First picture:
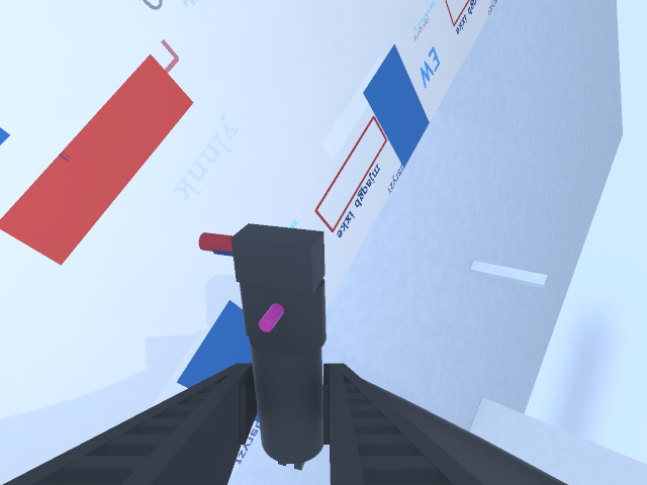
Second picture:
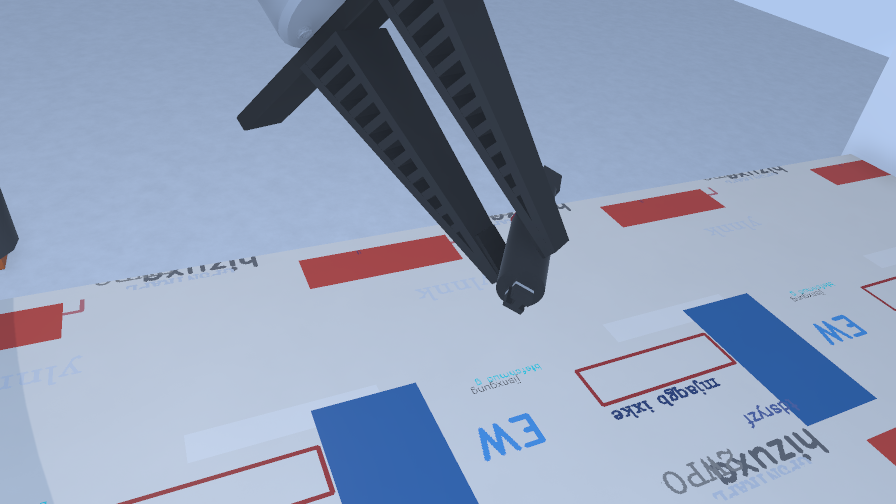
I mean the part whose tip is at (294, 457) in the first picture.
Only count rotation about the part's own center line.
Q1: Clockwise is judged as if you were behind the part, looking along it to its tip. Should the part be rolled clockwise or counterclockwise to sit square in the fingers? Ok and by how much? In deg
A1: counterclockwise, 18°

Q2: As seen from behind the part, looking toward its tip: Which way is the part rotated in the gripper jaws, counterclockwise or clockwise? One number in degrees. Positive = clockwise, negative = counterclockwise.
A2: 18

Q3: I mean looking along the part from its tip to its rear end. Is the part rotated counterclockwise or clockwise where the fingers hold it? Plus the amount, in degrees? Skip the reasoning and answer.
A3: counterclockwise, 18°

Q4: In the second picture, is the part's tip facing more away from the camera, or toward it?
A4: toward
